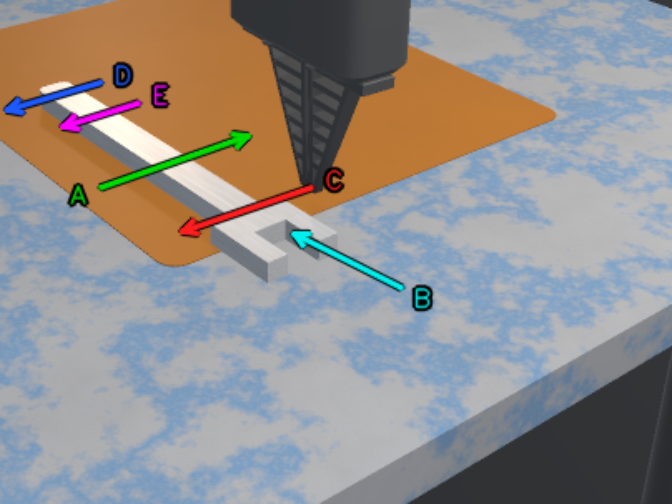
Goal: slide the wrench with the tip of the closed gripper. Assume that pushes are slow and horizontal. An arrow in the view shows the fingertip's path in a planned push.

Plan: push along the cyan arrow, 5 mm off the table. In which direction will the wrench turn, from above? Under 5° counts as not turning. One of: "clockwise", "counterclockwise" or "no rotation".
no rotation

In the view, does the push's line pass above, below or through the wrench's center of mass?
Through it

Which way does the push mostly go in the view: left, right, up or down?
left
